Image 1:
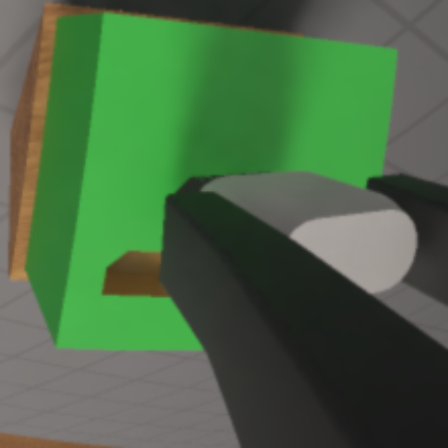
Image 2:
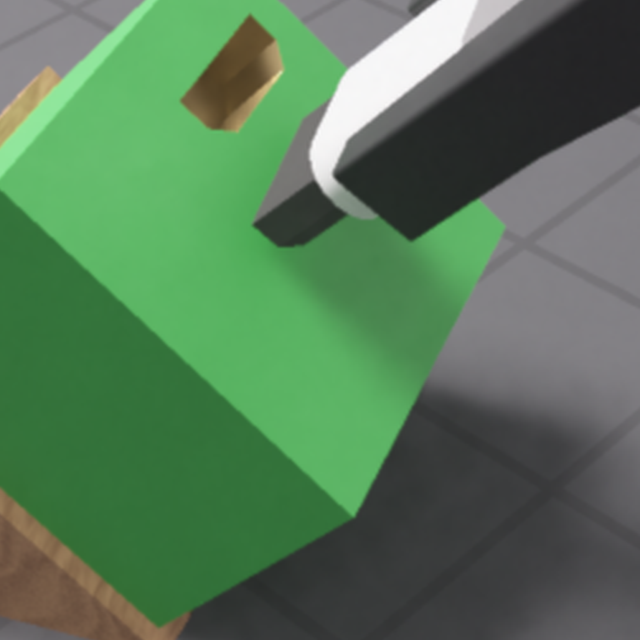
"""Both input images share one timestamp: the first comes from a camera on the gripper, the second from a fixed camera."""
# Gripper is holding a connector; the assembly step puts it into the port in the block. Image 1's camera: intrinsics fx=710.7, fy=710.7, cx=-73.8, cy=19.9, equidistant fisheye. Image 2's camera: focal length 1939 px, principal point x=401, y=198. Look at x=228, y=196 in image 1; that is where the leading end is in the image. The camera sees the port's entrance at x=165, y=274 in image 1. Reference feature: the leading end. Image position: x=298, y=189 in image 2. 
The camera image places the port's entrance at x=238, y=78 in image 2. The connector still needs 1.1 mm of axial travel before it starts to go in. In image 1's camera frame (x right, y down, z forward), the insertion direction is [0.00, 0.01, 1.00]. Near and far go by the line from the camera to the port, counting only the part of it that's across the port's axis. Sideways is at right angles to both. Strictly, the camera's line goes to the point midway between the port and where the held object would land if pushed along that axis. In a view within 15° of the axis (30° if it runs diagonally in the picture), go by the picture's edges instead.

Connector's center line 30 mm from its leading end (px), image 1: x=313, y=238
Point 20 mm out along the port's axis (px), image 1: x=207, y=317
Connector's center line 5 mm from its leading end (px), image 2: x=322, y=172
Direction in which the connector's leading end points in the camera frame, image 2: [-0.65, 0.44, 0.63]
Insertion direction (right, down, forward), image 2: [-0.62, 0.45, 0.64]
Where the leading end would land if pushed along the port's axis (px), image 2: x=292, y=193
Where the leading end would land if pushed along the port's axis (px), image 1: x=226, y=194
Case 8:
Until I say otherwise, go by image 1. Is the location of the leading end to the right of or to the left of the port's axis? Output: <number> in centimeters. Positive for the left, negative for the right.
-1.04
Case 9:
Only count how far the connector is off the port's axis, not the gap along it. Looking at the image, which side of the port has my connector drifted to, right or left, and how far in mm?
Right, 10.4 mm
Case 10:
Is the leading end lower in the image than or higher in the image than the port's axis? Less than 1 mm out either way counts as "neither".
Higher
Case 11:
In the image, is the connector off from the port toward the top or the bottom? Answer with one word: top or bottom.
top
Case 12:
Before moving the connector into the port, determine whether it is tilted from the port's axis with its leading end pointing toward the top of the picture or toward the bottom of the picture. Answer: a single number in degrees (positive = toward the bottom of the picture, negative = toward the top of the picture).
1
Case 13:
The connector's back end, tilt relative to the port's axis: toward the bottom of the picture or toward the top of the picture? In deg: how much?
Up, 1 deg
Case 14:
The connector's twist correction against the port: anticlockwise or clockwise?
The twist correction is clockwise.
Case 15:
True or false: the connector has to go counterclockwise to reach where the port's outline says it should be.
False.
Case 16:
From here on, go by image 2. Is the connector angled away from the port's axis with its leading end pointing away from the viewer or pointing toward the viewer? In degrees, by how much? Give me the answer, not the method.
Toward, 1 deg
